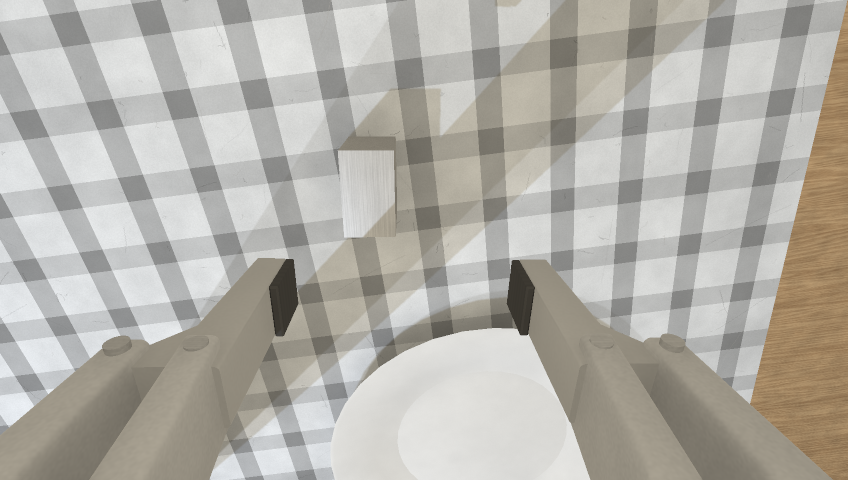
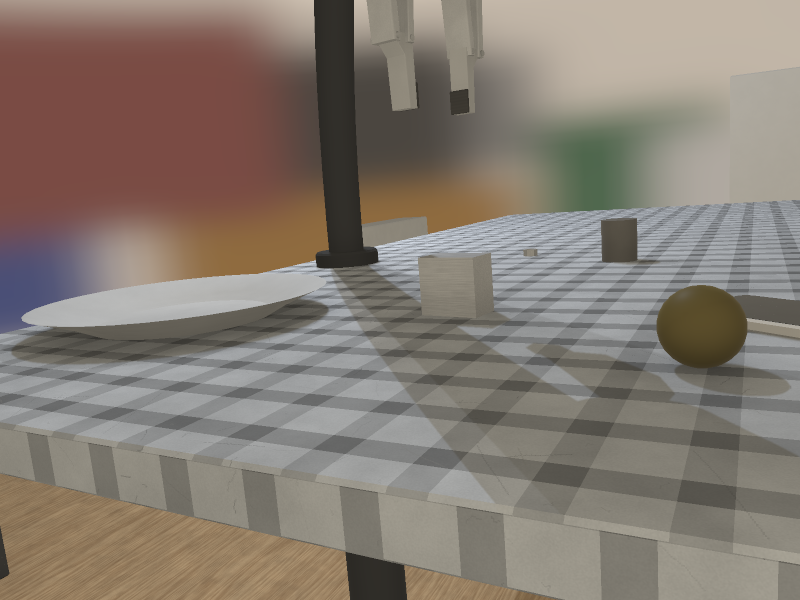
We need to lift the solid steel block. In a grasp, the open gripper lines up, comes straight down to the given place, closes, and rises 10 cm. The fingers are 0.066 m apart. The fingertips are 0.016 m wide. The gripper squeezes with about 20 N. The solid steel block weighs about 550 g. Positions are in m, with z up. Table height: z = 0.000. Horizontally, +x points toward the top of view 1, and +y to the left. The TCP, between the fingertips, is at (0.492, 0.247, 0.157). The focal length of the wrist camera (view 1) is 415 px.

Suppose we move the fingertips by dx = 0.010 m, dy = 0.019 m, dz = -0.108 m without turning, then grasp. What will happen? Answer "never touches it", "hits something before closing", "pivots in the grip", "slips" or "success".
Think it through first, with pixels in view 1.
Open fingertips: (307, 169) and (430, 171)
Their height above the table: 0.049 m
Way in: clear.
Between the pads: nothing. They close 0.002 m short of it.
Answer: never touches it
